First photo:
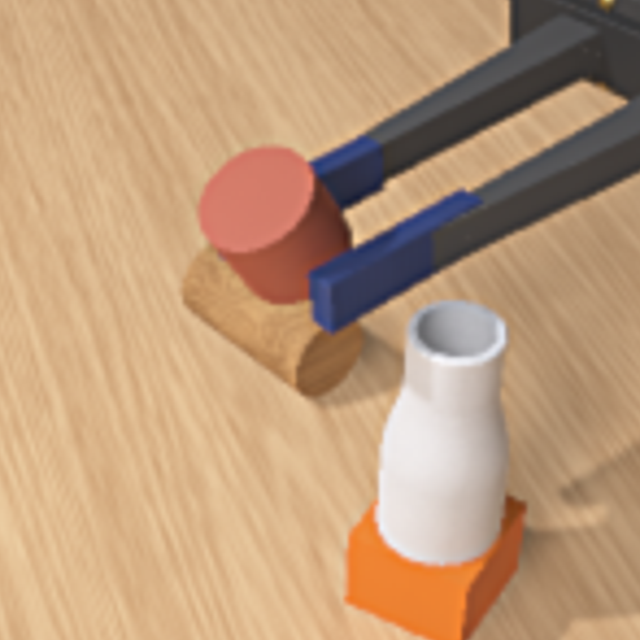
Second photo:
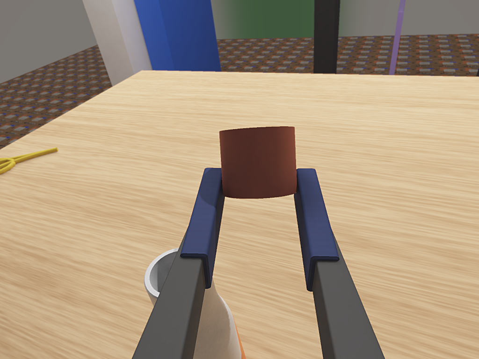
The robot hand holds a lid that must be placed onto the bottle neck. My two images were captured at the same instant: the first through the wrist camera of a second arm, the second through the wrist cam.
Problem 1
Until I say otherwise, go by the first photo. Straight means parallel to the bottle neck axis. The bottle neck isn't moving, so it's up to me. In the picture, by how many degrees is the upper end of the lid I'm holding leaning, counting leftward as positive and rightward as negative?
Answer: 22°

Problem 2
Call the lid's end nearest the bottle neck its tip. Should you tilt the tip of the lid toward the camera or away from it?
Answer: toward

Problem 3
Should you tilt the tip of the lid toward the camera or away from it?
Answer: toward

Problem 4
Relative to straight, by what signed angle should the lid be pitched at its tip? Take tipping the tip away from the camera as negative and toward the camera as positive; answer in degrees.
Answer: +21°

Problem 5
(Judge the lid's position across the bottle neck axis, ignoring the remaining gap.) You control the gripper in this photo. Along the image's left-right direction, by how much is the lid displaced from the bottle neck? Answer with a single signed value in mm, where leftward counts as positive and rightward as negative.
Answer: +35.0 mm

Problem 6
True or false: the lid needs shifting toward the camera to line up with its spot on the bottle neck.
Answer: True

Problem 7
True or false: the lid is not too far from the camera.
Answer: False
